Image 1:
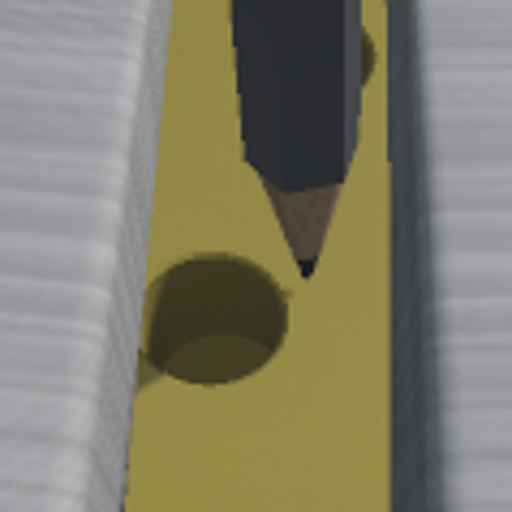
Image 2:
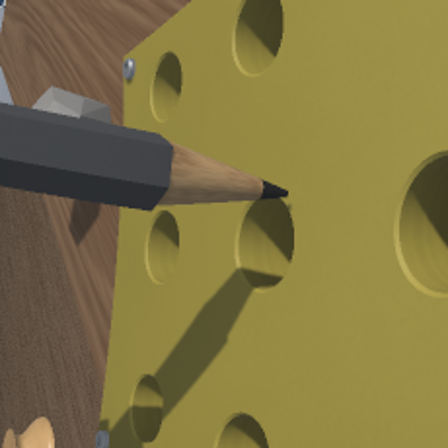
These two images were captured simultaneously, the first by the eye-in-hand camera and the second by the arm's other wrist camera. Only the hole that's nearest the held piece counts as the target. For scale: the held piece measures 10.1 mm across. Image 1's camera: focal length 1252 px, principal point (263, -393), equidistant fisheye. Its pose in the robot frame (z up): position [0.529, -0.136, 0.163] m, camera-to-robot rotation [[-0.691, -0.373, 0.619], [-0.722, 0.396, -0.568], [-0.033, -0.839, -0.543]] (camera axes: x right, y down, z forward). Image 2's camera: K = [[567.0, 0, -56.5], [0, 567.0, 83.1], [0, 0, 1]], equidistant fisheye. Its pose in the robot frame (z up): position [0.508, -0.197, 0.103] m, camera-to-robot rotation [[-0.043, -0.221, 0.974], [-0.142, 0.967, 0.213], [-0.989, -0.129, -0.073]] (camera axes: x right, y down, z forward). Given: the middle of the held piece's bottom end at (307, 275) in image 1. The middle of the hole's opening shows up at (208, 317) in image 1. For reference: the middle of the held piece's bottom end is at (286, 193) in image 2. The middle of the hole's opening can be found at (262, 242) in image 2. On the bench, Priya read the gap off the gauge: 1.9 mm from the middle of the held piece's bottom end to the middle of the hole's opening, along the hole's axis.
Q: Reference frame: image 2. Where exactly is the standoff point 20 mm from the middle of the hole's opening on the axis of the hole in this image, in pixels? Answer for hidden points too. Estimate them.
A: (149, 239)
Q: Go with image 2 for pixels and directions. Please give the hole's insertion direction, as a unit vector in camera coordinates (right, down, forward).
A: [0.99, 0.13, 0.07]
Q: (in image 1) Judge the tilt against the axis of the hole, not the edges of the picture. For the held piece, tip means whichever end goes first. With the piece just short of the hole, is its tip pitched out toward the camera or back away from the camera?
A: Out toward the camera
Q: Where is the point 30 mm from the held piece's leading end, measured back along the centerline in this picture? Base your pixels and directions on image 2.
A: (93, 160)
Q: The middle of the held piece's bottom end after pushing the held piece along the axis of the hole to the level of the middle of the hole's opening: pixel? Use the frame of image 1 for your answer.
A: (307, 283)
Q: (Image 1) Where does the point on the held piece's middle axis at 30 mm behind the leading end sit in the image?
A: (300, 85)
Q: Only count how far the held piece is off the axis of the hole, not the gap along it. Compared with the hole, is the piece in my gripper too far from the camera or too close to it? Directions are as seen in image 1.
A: It's too far from the camera.
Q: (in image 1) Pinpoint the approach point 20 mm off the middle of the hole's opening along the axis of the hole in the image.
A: (192, 224)
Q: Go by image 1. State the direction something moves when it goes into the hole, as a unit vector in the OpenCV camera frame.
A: [0.03, 0.84, 0.54]
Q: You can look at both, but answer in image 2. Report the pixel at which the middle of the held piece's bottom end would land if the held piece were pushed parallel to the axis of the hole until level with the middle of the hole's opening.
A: (296, 194)
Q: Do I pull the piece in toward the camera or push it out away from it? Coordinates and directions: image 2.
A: Push it out away from the camera, 7.3 mm.
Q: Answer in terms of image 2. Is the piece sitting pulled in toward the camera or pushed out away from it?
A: Pulled in toward the camera, 7.3 mm.
